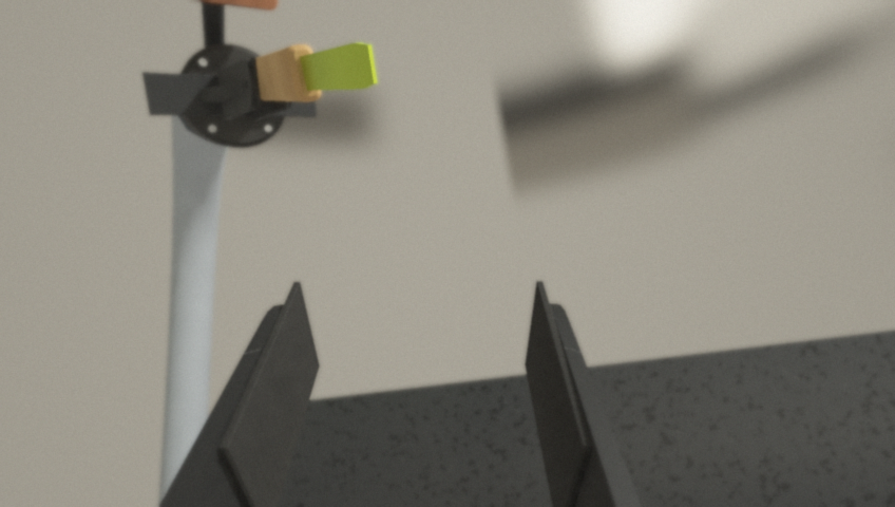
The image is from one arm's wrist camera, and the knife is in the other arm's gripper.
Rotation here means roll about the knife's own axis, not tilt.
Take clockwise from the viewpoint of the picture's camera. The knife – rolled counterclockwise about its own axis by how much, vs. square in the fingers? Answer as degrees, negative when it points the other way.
9

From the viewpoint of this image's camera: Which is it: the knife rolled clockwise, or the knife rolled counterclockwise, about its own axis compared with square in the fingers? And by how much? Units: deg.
counterclockwise, 9 degrees

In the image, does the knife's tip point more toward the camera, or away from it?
toward

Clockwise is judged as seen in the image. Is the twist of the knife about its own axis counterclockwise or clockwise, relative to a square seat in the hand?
counterclockwise

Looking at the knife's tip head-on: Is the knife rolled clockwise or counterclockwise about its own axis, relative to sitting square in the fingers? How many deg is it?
counterclockwise, 9 degrees
